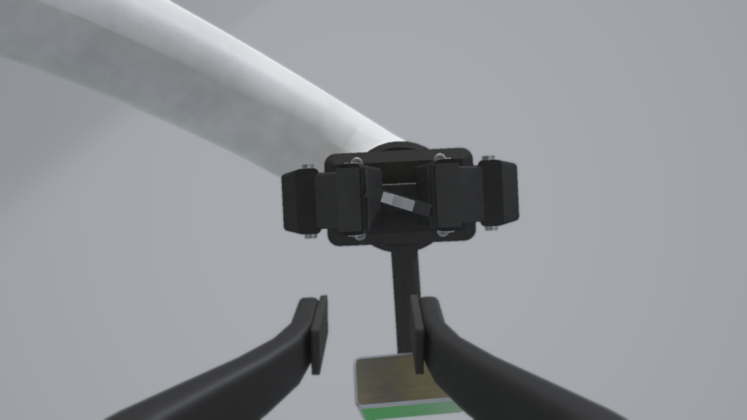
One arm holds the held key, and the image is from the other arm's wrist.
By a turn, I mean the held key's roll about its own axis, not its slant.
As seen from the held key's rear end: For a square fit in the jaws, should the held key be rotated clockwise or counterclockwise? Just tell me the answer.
Clockwise
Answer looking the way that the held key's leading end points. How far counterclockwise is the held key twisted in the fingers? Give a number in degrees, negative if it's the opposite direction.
20
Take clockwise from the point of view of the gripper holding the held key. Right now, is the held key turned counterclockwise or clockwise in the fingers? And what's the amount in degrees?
Counterclockwise, 20°
